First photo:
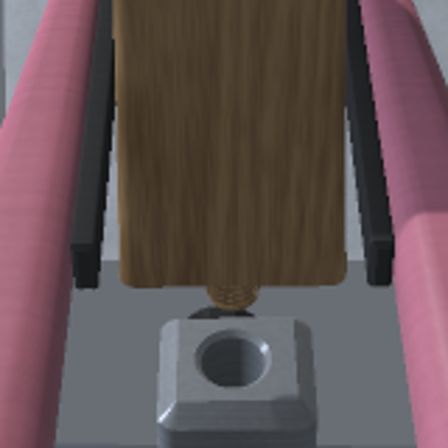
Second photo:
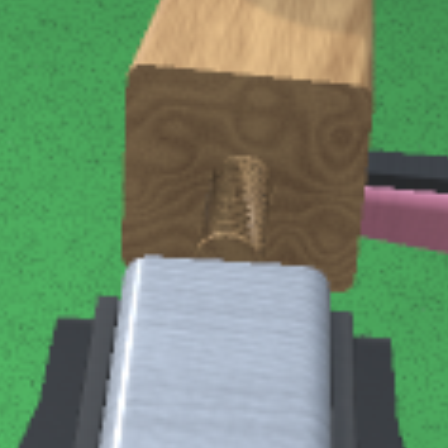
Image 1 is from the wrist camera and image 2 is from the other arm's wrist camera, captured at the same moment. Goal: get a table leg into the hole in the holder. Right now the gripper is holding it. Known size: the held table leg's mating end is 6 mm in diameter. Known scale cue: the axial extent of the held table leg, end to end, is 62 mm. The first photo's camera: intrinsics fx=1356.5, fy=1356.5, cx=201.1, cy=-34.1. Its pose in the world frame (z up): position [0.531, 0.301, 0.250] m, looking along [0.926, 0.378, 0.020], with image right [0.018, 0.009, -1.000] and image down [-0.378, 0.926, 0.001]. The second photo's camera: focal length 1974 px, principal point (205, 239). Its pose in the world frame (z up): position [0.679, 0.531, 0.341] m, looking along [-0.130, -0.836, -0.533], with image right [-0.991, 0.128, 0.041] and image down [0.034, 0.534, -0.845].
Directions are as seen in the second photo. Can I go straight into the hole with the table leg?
No. Tilt the table leg's back end 4° to the left, pivoting on its tip. Then guide it straight in.
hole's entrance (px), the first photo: (233, 358)
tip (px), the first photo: (233, 290)
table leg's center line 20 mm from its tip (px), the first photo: (231, 158)
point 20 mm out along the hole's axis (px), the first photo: (231, 227)
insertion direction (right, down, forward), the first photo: [0.02, 0.85, 0.53]
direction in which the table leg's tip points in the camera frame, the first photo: [0.02, 0.81, 0.59]
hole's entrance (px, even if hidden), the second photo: (222, 333)
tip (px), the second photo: (227, 262)
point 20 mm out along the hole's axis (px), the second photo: (231, 204)
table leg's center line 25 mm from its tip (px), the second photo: (255, 121)
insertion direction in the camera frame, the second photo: [-0.05, 0.54, -0.84]
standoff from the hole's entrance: 10.7 mm
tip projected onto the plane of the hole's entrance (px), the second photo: (222, 335)
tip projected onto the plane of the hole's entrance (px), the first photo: (233, 358)
